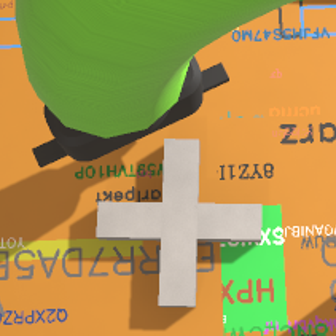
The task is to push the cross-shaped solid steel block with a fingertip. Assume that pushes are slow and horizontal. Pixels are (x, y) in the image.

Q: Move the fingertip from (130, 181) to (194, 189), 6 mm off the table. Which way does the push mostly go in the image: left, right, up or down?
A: right

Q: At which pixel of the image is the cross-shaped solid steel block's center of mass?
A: (179, 222)

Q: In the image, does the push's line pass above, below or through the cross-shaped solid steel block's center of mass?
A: Above it

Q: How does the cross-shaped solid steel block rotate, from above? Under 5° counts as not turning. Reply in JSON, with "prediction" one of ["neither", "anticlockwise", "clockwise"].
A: {"prediction": "clockwise"}
